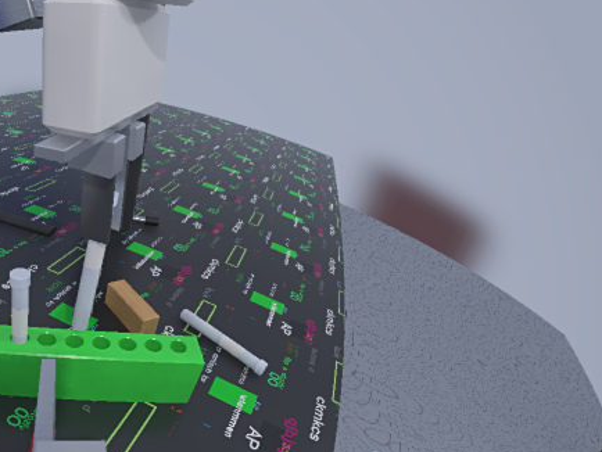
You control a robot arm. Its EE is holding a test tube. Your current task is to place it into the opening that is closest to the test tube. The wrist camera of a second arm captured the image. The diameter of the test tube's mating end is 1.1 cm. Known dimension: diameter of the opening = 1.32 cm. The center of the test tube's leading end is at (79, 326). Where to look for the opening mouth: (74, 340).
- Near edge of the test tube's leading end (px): (78, 330)
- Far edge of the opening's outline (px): (74, 334)
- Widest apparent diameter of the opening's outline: 19 px
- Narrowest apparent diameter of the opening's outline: 13 px
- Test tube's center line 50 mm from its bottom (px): (93, 262)
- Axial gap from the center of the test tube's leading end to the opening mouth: 12.4 mm
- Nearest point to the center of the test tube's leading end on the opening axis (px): (75, 327)
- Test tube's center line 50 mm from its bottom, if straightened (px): (87, 265)
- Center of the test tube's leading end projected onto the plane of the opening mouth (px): (77, 339)

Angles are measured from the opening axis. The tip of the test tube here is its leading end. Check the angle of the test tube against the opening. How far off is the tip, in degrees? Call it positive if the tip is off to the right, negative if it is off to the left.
-4°

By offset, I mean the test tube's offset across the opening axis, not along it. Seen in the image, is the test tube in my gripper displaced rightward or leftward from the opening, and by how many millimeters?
Rightward, 2.3 mm

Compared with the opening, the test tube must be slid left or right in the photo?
Left

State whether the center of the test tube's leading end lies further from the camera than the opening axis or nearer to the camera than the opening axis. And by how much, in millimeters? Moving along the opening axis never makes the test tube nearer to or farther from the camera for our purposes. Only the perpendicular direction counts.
Further, 1.5 mm

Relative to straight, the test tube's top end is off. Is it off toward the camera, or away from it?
away
